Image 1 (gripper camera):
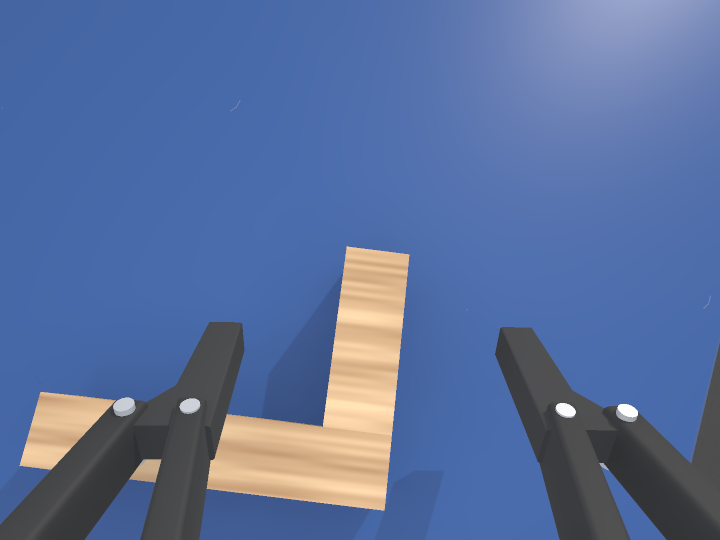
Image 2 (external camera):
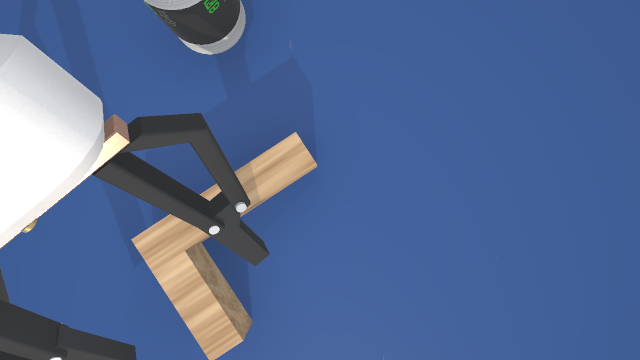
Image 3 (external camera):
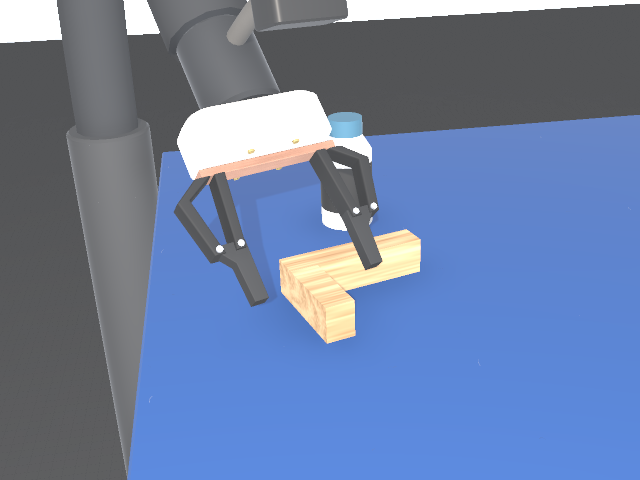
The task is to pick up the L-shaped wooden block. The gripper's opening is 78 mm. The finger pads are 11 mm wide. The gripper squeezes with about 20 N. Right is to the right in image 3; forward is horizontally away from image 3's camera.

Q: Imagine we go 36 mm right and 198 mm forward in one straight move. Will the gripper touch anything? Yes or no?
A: Yes
